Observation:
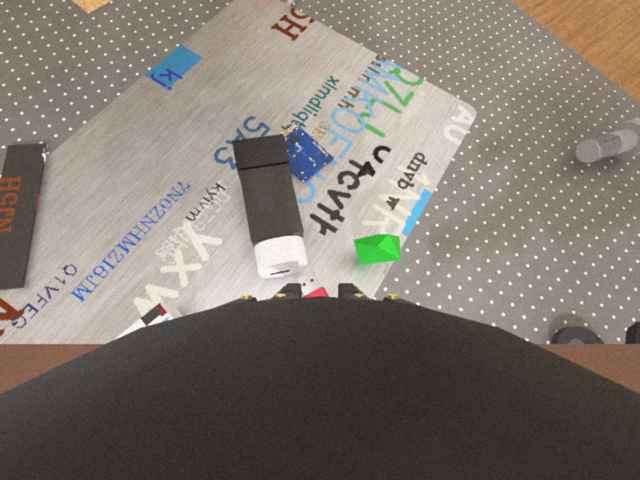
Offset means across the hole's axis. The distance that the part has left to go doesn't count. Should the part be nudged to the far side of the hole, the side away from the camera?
Yes
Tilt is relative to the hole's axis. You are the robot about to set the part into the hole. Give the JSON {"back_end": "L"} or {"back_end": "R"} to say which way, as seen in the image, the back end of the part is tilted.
{"back_end": "R"}
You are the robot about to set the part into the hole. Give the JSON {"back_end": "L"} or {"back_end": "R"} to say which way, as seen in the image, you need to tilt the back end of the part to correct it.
{"back_end": "L"}
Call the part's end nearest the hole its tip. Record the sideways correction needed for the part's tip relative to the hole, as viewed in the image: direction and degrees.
Right, 14°
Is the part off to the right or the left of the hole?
It's off to the right.
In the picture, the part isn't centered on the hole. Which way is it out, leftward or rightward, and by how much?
Rightward, 14.7 mm
